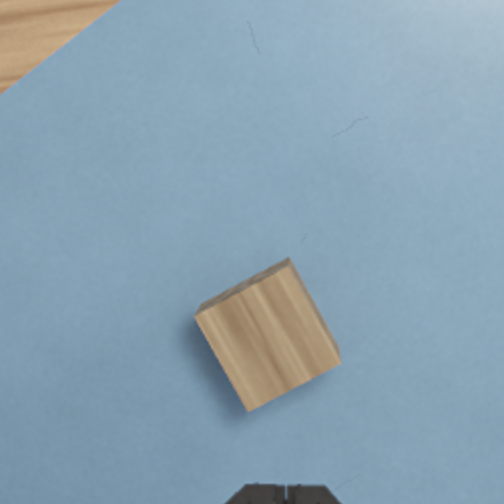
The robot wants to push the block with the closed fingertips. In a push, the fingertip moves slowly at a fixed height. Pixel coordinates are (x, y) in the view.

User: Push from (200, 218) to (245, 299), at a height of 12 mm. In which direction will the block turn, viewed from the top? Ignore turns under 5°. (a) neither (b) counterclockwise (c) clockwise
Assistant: a
